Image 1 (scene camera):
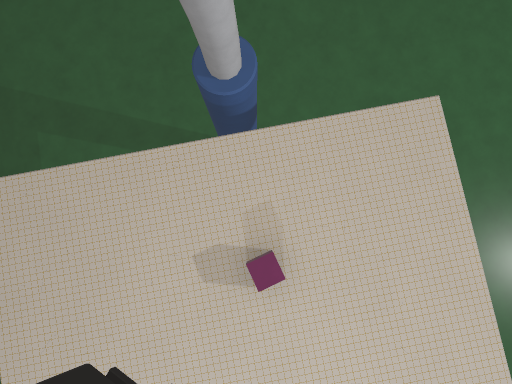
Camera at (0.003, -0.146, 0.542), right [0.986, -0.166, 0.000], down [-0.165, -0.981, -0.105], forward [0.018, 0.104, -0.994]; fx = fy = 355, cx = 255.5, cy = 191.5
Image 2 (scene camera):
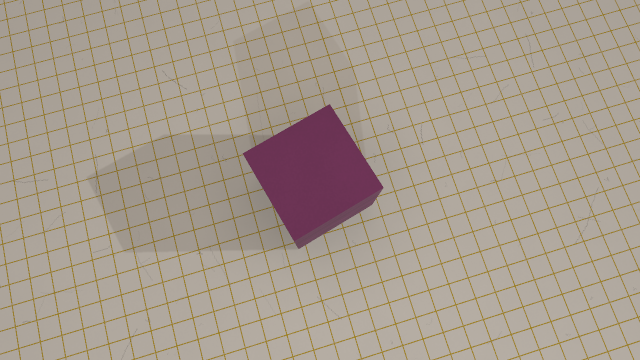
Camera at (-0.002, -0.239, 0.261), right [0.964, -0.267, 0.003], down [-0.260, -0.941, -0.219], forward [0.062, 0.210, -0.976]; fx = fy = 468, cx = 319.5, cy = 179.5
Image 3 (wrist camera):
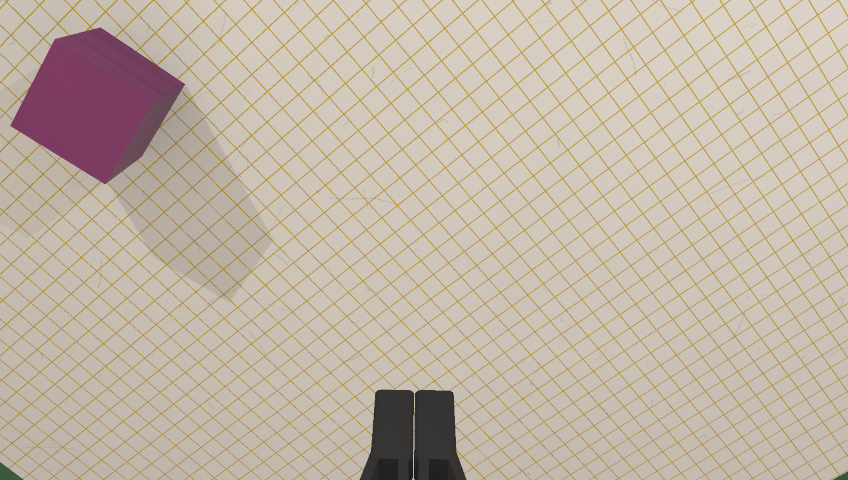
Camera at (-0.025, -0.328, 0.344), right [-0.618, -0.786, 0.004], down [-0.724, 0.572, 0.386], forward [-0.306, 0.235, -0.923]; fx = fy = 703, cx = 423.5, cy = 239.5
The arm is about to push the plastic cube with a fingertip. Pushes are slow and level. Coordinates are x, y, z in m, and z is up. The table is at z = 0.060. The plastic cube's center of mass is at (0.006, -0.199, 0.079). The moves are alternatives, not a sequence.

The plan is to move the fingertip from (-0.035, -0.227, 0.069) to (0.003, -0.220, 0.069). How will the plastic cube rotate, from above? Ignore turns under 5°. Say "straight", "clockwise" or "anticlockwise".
anticlockwise

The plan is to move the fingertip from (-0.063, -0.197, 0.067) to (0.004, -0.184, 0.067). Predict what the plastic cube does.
It slides, and turns clockwise by about 40° (seen from above).

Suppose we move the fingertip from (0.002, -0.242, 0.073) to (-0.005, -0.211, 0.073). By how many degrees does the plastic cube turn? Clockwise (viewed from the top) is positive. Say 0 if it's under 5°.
34

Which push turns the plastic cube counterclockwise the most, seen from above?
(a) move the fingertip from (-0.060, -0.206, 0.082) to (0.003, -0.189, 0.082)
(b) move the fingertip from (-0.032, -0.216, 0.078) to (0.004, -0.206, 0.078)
(b)

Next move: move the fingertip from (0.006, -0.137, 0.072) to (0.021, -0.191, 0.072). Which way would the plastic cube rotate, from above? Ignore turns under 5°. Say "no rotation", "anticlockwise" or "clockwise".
clockwise

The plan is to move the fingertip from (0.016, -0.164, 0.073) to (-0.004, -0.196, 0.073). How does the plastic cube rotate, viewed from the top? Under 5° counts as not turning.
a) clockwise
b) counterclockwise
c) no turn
b

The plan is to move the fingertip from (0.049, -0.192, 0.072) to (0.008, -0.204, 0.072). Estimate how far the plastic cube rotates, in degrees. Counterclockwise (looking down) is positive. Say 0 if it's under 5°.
-22
